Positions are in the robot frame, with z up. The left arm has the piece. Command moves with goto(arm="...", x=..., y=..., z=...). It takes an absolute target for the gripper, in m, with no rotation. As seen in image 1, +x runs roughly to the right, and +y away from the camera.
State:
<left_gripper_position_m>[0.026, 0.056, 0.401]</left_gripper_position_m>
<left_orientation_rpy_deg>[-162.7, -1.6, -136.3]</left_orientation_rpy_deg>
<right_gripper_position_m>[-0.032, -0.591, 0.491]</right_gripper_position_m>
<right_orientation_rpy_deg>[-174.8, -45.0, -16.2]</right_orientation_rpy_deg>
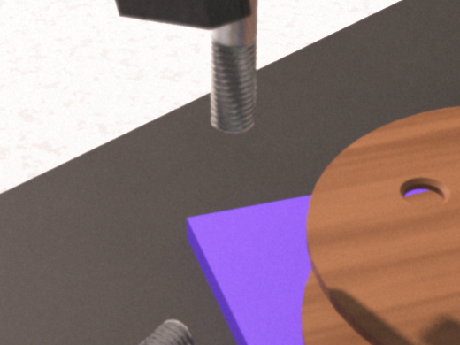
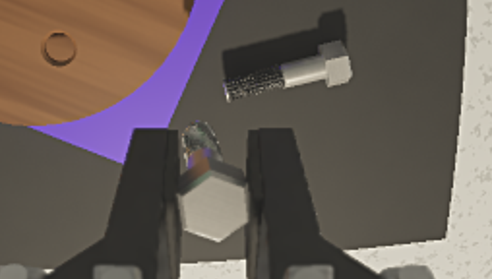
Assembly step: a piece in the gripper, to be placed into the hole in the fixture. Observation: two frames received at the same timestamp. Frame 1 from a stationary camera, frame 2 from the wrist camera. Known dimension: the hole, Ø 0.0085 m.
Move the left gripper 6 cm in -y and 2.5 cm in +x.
goto(arm="left", x=0.051, y=-0.004, z=0.401)
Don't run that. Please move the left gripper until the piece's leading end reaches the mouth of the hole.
goto(arm="left", x=0.064, y=0.071, z=0.376)
